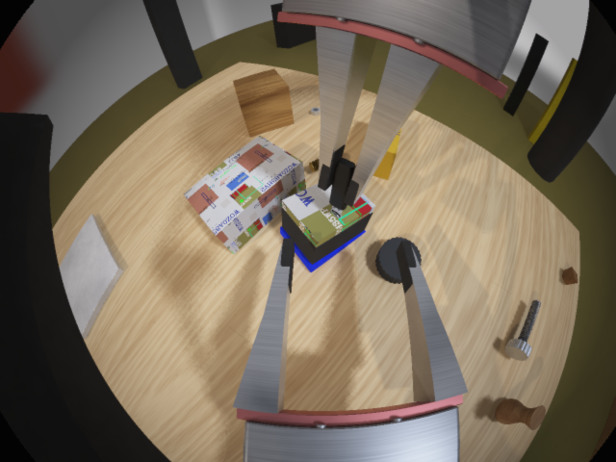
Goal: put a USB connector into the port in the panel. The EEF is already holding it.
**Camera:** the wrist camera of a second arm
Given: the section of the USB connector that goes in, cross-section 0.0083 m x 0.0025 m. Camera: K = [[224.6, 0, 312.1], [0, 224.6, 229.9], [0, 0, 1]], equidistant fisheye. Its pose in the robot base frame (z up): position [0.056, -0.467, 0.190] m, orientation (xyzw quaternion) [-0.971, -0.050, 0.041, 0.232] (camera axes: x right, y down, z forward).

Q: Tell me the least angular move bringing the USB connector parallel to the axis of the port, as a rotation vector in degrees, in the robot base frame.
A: [2, 2, -1]
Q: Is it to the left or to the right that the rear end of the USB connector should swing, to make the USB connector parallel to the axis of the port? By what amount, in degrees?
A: 2° right
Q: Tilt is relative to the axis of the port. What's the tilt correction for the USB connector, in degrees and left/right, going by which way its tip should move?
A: 2° left
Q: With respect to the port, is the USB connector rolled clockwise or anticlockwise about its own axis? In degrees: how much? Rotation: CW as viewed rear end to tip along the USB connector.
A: Unclear from this view: somewhere between 10° anticlockwise and 38° anticlockwise. A closer look or another angle would help.
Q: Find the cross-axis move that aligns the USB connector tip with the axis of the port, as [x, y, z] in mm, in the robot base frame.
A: [0.1, -0.2, 0.0]
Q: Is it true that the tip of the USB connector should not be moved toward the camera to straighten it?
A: Yes
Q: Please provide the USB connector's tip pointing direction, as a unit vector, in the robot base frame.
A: [-0.10, -0.16, -0.98]
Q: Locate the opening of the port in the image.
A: [336, 213]
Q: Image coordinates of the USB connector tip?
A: [336, 210]
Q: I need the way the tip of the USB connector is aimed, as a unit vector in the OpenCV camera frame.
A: [-0.06, 0.58, 0.81]
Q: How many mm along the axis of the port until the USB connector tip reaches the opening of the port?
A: 3.1 mm
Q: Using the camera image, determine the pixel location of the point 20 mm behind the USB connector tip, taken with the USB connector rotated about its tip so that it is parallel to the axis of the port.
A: [341, 192]
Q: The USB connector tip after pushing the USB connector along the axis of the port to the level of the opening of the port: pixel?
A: [335, 213]
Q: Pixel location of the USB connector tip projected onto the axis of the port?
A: [336, 210]
